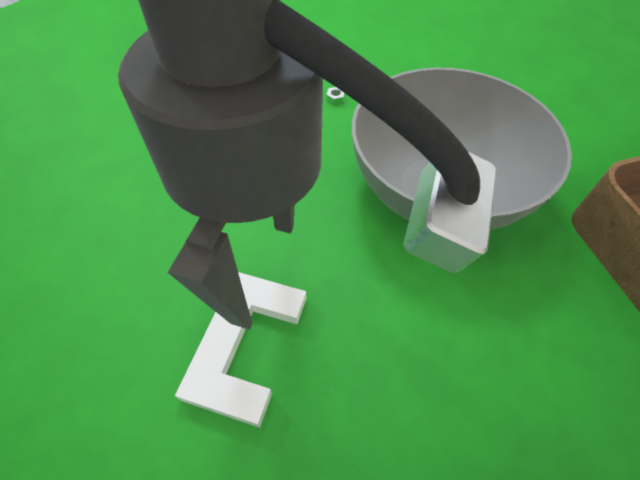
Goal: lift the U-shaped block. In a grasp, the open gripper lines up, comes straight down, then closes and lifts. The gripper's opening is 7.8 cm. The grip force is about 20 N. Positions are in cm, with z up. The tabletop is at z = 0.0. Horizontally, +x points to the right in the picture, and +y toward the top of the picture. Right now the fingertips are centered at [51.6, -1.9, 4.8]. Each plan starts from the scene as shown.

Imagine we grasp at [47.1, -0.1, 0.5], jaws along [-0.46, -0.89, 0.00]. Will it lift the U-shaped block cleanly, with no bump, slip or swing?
No.

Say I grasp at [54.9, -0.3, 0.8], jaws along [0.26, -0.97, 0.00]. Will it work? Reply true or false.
false

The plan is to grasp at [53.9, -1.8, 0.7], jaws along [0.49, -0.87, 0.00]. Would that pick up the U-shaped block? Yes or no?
No

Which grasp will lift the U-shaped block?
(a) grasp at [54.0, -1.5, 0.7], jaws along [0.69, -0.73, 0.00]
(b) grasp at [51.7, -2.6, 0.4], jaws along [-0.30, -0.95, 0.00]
(b)

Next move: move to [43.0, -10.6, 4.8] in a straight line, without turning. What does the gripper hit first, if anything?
Nothing

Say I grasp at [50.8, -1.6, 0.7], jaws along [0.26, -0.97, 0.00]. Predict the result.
It's held firmly, and lifts cleanly.

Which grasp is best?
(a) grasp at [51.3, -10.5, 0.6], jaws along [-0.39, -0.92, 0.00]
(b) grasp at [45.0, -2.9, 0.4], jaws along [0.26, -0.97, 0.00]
(a)
